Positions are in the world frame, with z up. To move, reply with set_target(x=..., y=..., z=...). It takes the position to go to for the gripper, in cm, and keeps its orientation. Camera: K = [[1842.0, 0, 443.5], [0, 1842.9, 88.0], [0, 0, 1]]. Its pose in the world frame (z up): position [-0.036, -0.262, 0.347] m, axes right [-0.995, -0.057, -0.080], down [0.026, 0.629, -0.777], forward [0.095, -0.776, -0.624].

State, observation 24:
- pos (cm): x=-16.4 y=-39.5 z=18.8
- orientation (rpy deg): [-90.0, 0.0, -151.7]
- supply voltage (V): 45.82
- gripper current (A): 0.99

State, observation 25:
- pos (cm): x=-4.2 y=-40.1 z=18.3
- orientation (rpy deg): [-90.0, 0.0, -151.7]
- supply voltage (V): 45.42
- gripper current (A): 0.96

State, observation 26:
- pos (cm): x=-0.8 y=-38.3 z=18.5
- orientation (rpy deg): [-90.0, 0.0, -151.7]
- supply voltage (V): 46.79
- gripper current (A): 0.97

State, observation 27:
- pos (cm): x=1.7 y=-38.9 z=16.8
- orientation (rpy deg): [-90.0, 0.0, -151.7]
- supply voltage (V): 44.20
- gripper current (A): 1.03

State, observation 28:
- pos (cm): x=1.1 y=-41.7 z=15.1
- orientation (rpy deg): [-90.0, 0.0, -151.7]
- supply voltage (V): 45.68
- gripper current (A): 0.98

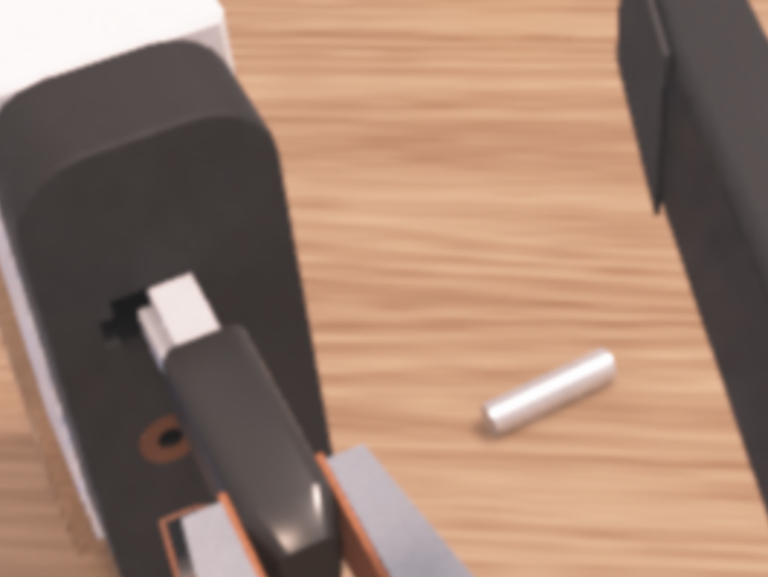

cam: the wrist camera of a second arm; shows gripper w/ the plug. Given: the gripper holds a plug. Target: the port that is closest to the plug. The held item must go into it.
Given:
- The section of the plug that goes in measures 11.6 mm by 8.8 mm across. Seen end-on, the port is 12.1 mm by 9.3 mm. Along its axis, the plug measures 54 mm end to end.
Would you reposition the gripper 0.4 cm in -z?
set_target(x=1.1, y=-41.7, z=14.7)

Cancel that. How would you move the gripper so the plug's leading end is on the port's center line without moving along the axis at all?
set_target(x=1.6, y=-41.4, z=15.1)

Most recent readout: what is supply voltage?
45.68 V

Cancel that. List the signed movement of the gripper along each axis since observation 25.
x=5.3 y=-1.6 z=-3.2
